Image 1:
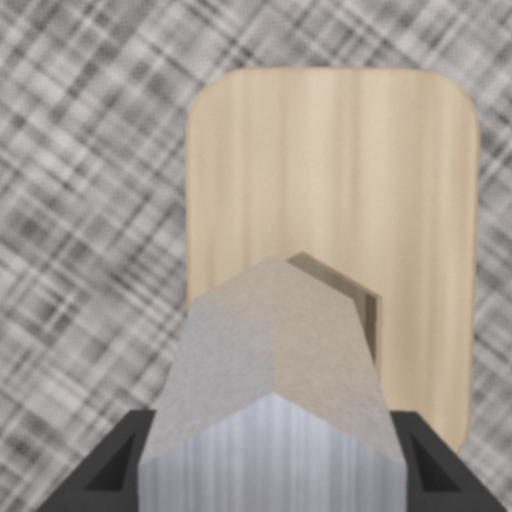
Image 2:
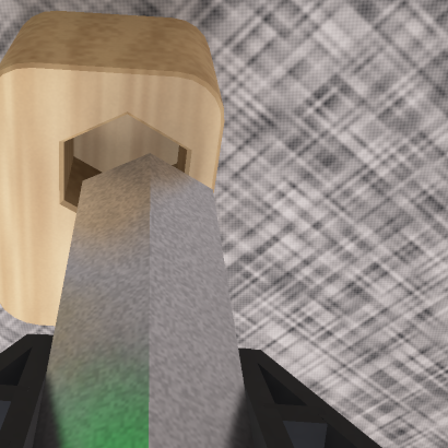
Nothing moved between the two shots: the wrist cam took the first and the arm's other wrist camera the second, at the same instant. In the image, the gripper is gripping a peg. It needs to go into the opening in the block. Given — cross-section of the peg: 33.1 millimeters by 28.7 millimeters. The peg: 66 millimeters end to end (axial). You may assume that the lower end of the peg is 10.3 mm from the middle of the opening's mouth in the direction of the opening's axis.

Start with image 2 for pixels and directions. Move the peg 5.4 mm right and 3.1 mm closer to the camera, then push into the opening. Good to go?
Not yet. That move goes the wrong way. Shift the peg 5.4 mm left and 3.1 mm closer to the camera. Then slide it straight in.
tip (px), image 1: (273, 344)
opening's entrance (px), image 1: (301, 341)
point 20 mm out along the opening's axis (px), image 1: (305, 379)
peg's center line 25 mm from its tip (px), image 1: (272, 396)
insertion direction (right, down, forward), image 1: [0.00, -0.13, 0.99]
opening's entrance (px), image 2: (123, 177)
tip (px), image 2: (145, 215)
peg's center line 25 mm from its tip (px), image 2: (143, 296)
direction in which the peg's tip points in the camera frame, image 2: [0.04, -0.47, 0.88]
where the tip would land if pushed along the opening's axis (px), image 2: (145, 189)
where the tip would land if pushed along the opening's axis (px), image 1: (273, 326)
